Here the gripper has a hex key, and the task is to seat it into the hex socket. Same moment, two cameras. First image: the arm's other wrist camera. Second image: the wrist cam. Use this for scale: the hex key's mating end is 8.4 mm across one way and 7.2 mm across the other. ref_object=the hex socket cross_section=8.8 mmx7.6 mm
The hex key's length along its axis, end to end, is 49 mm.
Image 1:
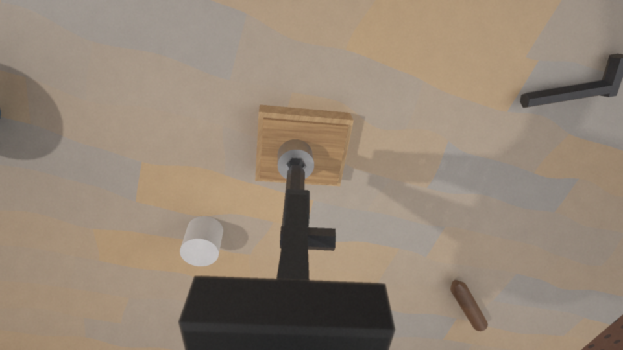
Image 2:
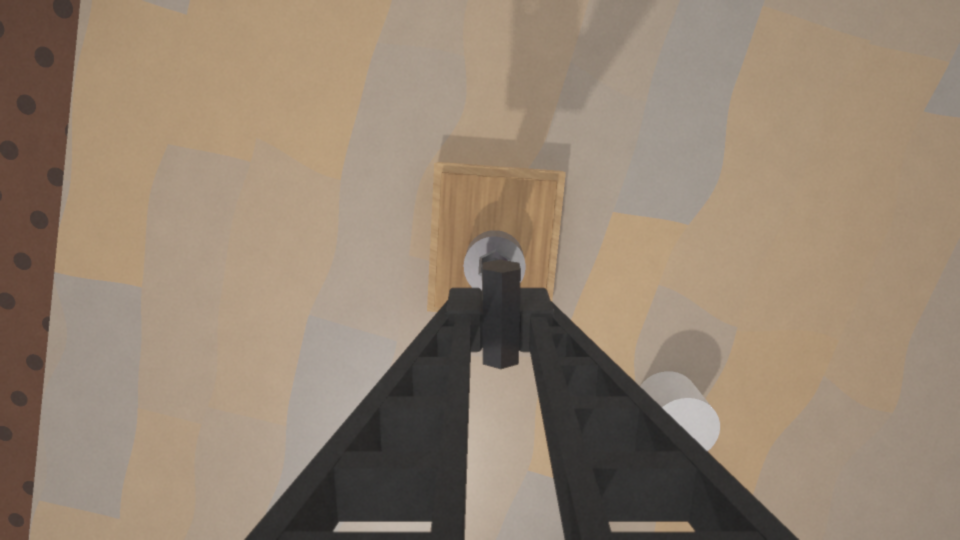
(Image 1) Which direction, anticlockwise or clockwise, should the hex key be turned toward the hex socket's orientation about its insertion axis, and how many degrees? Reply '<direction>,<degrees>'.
clockwise,4
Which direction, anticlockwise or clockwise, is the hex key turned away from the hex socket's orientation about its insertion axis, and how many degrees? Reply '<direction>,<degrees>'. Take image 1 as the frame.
anticlockwise,4
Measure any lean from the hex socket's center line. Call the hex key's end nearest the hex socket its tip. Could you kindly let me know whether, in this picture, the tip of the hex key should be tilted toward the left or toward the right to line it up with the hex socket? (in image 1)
The tip should be tilted toward the left.
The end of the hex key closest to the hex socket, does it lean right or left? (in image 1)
It leans right.
